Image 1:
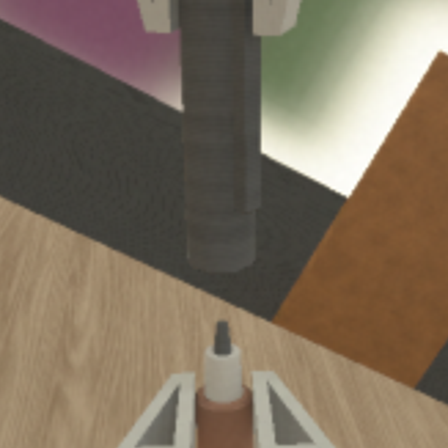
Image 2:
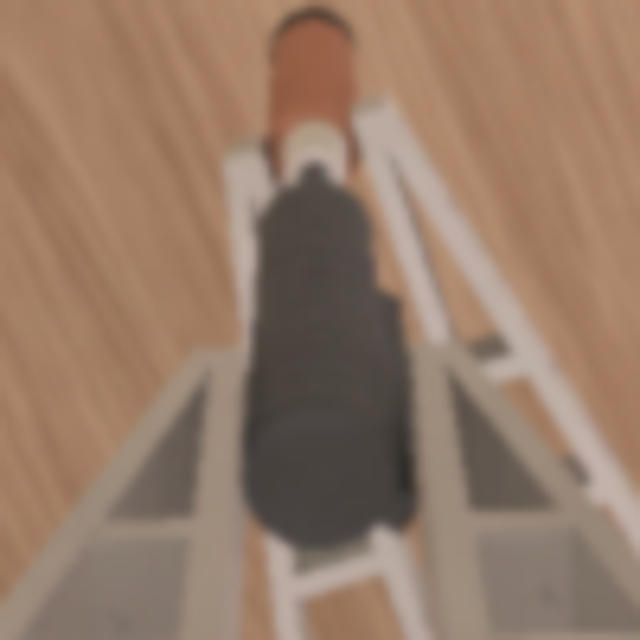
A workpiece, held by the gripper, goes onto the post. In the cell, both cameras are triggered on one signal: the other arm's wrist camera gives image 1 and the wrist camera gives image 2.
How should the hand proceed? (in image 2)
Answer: It's lined up and straight, so push it straight on.

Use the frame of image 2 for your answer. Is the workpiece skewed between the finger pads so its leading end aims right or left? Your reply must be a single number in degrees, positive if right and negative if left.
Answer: 0
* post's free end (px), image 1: (222, 322)
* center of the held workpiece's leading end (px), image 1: (220, 260)
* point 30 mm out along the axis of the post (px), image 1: (218, 142)
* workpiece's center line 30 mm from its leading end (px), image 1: (216, 69)
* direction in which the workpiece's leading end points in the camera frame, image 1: [0.03, 0.93, 0.37]
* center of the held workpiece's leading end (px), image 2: (315, 232)
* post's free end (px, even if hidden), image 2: (314, 193)
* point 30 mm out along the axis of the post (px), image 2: (316, 313)
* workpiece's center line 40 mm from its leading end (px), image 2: (317, 423)
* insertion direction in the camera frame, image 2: [-0.01, -0.26, 0.97]
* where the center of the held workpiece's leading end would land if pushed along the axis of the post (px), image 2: (314, 193)
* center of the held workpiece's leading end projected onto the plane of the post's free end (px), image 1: (222, 322)
